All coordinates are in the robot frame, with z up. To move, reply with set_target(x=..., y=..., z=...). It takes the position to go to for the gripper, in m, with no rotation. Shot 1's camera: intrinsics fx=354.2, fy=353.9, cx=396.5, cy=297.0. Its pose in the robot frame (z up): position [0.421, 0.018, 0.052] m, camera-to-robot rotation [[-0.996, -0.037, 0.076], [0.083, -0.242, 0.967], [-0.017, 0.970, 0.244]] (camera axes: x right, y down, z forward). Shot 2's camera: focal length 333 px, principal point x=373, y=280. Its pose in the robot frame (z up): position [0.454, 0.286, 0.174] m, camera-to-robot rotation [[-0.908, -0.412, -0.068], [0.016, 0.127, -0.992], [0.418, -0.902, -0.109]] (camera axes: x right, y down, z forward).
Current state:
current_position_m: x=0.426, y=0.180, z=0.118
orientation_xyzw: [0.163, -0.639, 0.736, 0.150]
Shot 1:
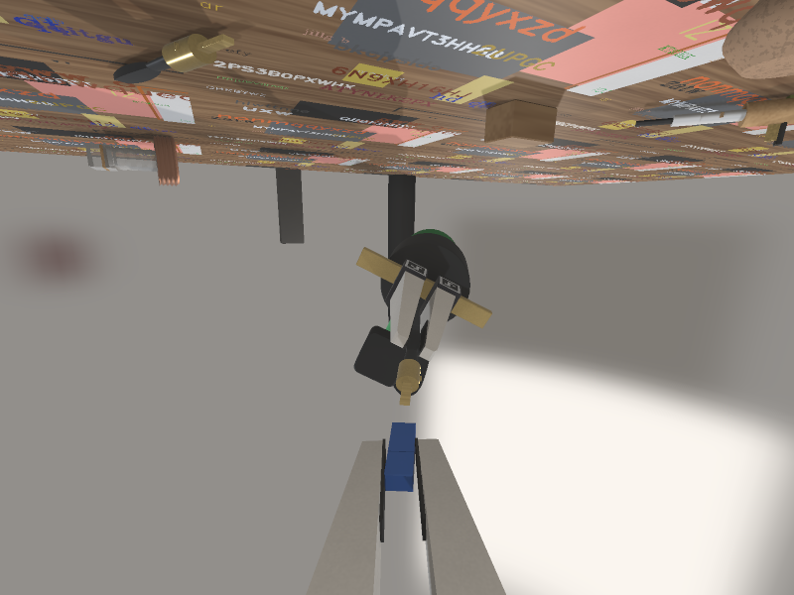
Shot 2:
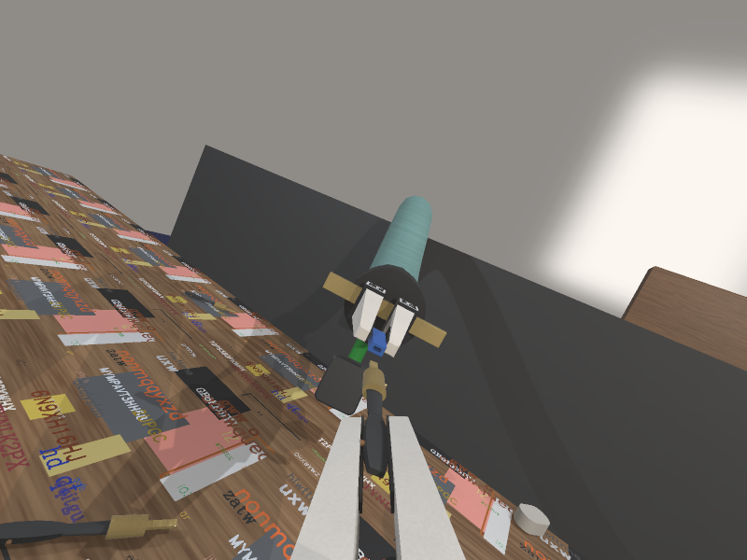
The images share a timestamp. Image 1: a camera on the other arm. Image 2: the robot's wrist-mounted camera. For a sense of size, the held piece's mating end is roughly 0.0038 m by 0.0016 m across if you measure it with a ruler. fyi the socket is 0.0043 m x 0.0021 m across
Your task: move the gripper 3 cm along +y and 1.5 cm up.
set_target(x=0.426, y=0.210, z=0.133)
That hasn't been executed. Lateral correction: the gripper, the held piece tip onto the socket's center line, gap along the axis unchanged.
set_target(x=0.425, y=0.180, z=0.122)
